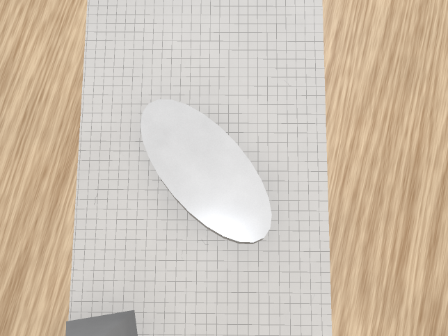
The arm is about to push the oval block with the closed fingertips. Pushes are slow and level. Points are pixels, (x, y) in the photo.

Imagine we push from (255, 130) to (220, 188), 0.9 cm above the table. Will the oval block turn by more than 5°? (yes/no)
yes
